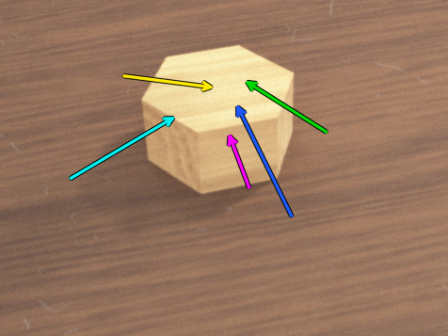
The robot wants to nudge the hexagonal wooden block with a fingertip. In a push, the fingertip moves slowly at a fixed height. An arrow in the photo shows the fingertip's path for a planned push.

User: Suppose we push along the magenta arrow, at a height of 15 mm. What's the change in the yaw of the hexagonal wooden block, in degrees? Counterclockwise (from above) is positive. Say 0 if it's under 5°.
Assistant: 0
